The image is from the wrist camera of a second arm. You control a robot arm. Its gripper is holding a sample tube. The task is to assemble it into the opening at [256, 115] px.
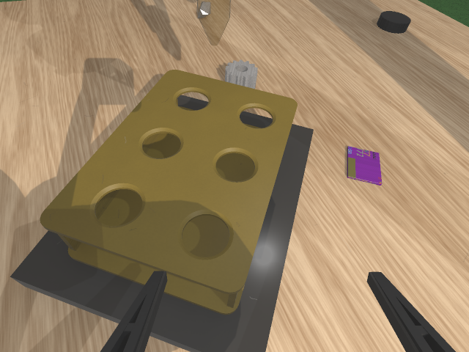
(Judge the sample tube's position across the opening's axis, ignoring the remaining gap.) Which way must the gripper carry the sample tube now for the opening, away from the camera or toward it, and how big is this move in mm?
Toward the camera, 31.8 mm.
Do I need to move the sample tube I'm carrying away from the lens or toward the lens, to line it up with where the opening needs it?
I need to move it toward the lens.
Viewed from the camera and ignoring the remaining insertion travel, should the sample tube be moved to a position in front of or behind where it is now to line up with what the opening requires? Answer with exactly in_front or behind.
in_front
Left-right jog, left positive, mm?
-28.4 mm
